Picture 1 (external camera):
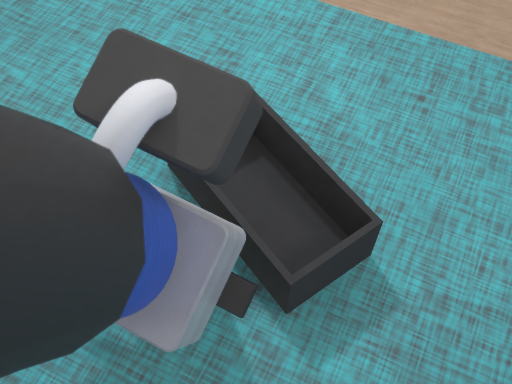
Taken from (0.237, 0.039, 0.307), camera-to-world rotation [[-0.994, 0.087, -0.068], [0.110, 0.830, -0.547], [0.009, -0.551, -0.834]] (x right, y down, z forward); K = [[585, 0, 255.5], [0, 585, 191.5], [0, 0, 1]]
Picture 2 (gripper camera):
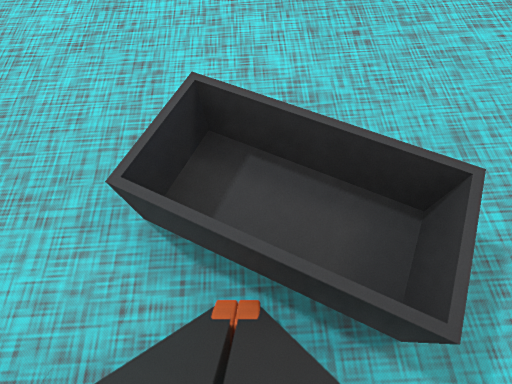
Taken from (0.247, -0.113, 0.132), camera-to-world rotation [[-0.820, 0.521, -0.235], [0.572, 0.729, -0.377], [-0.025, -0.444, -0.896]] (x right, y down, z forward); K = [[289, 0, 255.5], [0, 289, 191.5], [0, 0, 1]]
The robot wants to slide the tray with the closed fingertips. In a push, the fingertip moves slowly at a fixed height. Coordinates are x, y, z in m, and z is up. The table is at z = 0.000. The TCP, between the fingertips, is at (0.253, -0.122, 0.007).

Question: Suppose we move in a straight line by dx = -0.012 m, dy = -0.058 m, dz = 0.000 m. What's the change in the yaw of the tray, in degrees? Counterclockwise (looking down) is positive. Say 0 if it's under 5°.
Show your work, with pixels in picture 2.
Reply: The push goes from (238, 323) to (193, 198).
In picture 2, it goes mostly up.
The center of mass is at (288, 202). Projected to the push's height, it's at (287, 208).
The push's line passes left of the center of mass.
Pushing up, left of the center of mass, turns it clockwise.
Answer: -21
